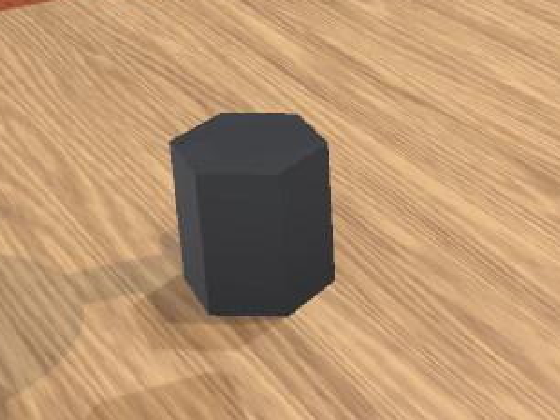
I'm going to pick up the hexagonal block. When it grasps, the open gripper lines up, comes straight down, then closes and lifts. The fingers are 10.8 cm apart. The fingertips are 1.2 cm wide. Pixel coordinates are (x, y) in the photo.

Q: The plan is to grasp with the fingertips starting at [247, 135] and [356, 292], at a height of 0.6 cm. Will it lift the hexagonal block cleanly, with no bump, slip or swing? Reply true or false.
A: false
